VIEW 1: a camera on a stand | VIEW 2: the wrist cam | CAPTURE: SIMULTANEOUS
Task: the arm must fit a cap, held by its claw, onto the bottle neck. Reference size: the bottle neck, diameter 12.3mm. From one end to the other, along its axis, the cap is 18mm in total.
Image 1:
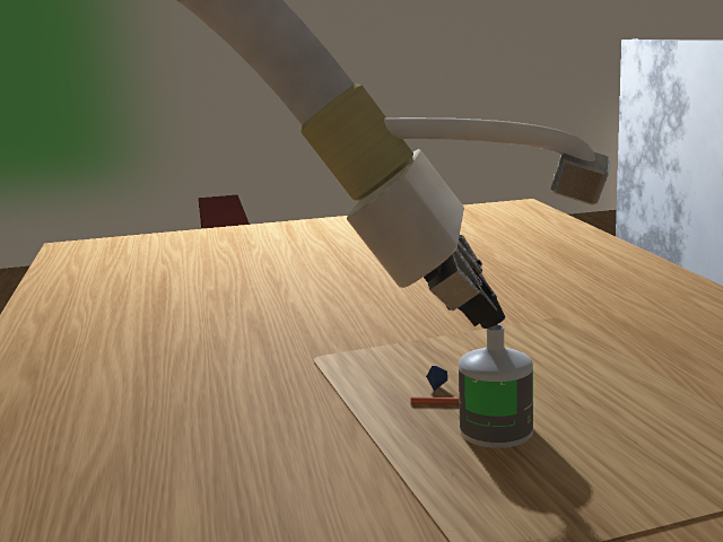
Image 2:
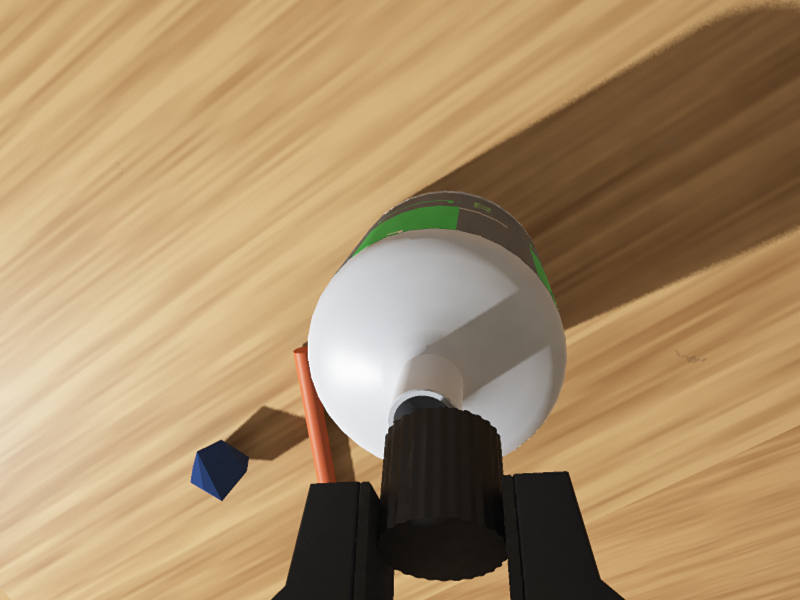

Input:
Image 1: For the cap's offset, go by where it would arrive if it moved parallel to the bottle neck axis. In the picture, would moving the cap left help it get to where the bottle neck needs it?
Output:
No

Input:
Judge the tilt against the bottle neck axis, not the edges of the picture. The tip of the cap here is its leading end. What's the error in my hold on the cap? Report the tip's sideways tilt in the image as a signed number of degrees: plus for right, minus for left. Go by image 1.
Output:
25°

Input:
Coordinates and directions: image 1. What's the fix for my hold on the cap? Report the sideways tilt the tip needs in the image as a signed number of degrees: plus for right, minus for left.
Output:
-25°

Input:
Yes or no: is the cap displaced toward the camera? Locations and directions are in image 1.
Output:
Yes
